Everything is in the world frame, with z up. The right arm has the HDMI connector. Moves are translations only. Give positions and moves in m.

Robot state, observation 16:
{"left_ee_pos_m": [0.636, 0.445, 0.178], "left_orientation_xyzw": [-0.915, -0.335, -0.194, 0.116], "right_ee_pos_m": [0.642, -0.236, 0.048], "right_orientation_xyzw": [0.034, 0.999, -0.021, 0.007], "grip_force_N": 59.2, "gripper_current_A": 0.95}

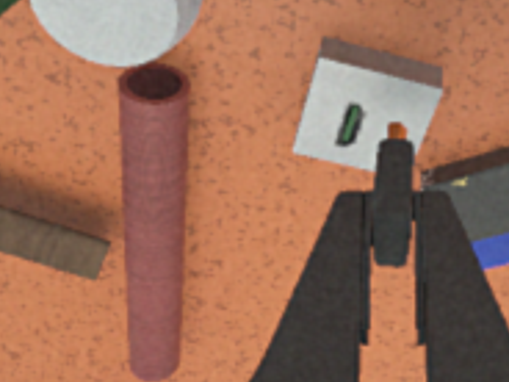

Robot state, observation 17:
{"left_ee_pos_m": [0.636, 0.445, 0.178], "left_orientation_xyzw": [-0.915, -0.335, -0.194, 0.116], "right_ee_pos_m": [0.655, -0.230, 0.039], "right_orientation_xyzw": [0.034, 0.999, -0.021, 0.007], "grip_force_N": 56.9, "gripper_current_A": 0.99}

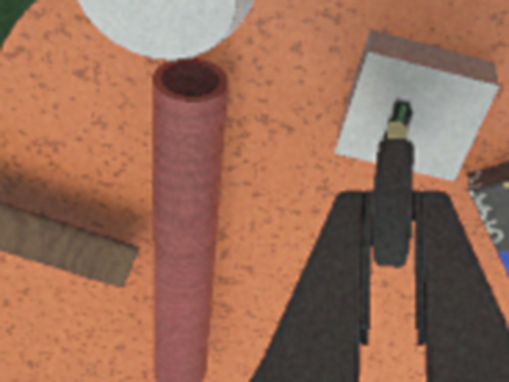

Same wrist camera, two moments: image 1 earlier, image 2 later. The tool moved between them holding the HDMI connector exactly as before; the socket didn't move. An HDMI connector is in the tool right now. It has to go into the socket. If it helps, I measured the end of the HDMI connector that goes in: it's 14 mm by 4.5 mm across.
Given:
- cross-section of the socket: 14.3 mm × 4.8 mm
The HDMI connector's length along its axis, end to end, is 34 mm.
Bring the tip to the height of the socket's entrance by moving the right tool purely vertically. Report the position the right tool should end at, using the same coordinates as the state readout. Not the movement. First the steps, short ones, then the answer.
Now at [0.655, -0.230, 0.039]
Move by [0.000, 0.000, -0.008]
x: 0.655 + 0.000 = 0.655
y: -0.230 + 0.000 = -0.230
z: 0.039 - 0.008 = 0.031
Answer: [0.655, -0.230, 0.031]

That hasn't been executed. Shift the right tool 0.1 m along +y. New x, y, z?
[0.655, -0.130, 0.039]
